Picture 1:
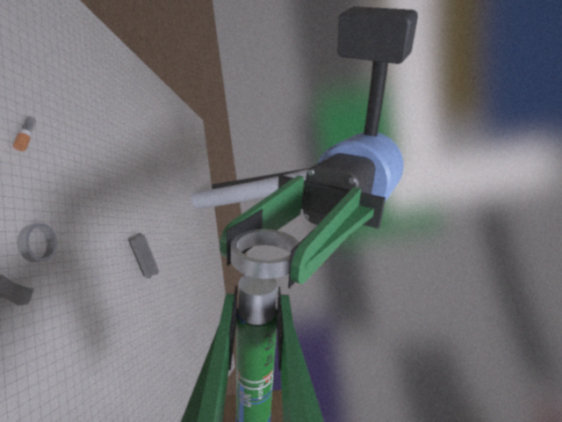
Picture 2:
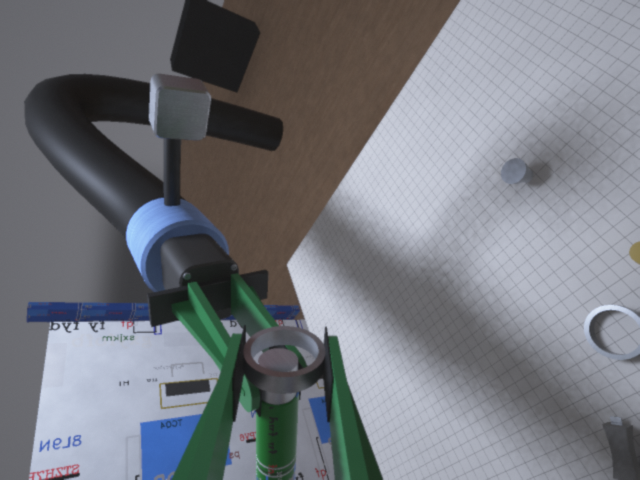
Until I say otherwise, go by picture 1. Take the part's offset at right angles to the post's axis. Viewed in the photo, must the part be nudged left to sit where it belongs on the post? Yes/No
Yes
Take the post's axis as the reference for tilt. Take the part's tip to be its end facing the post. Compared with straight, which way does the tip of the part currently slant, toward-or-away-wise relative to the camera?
Toward the camera
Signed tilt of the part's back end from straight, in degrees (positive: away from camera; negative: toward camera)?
+2°
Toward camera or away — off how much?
12.9 mm away from the camera.
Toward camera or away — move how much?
12.9 mm toward the camera.
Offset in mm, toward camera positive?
-12.9 mm
